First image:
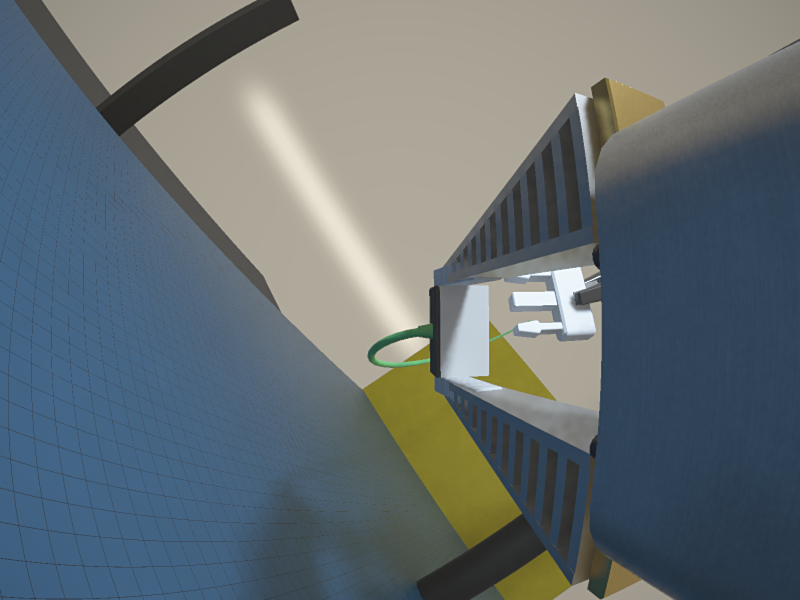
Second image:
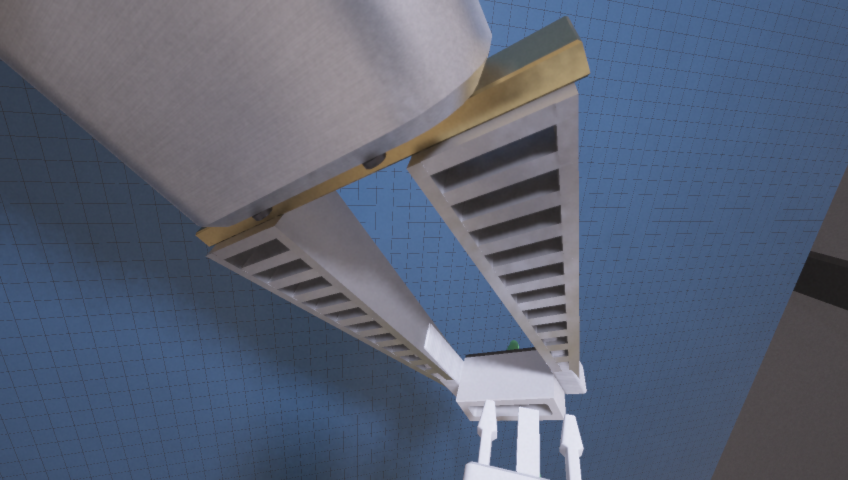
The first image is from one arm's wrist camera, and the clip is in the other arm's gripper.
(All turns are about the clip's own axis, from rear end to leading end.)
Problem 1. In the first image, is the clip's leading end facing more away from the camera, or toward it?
Toward
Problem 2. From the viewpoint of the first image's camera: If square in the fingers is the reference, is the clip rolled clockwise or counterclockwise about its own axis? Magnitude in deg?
27° counterclockwise
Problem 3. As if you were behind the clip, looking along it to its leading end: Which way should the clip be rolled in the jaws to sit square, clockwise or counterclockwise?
Counterclockwise
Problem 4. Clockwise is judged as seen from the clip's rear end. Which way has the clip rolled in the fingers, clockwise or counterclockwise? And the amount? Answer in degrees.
27° clockwise
